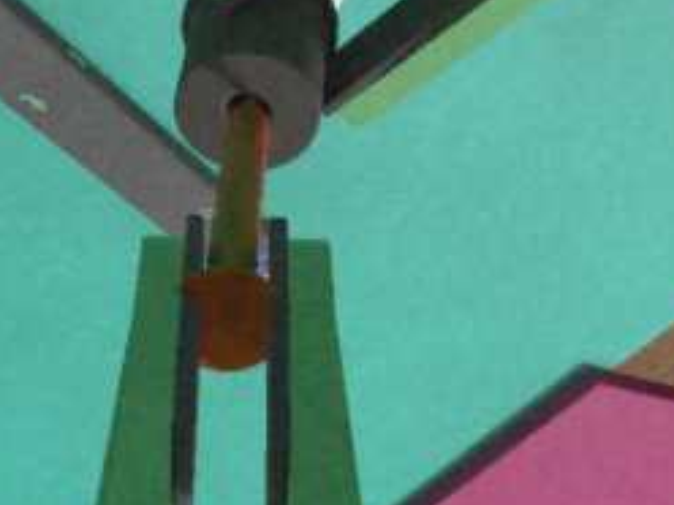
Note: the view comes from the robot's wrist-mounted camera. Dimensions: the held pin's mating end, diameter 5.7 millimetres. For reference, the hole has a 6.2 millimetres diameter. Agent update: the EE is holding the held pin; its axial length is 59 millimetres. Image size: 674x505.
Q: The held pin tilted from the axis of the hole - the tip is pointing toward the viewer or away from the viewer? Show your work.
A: If it were straight, the held pin would be seen about 34° from end-on
It's seen about 24° from end-on
Its tail end leans 34 - 24 = 10° toward the viewer, so its tip points away from the viewer
Final answer: away

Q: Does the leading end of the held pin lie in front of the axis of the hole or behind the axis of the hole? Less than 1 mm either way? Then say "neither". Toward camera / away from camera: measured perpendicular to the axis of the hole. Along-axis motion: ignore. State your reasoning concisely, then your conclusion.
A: Tip at (250, 98), hole at (246, 113)
Gap along the axis ≈ 0.2 mm
Pushed straight in, it lands at (250, 97)
Its miss has a component of 16.5 px toward the viewer
Scale that way ≈ 6.04 px/mm
Offset = 16.5 / 6.04 = 2.7 mm
Final answer: in front

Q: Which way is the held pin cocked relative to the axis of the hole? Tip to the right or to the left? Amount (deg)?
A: 1° left

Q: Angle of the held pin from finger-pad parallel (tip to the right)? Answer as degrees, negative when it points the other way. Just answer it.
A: +2

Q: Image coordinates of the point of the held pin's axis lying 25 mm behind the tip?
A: (241, 179)

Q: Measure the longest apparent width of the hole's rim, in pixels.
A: 45

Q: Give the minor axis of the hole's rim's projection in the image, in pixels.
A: 37

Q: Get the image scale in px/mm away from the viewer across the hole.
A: 6.0

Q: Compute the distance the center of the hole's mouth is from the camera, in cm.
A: 22.7 cm

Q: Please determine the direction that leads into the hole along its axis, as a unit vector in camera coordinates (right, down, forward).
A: [0.05, -0.60, 0.80]

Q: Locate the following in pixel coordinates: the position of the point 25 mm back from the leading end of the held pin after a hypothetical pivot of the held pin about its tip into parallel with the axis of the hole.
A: (232, 209)

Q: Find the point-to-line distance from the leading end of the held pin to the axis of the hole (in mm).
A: 2.7
